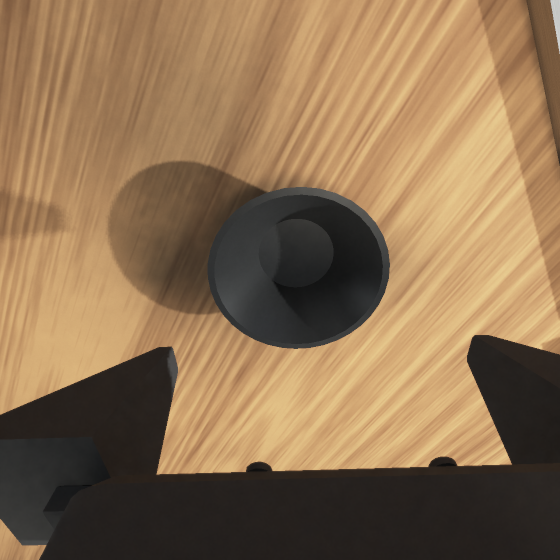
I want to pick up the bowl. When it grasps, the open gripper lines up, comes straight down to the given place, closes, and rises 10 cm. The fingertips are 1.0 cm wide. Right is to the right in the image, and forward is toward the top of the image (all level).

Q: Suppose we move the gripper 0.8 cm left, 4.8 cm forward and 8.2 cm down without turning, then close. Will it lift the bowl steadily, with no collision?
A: No.

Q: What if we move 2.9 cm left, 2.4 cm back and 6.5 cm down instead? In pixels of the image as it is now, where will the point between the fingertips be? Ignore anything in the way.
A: [252, 307]

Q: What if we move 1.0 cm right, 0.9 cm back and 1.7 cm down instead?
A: [339, 340]

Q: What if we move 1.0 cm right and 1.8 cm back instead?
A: [344, 389]

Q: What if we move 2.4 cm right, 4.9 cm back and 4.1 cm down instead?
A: [352, 373]
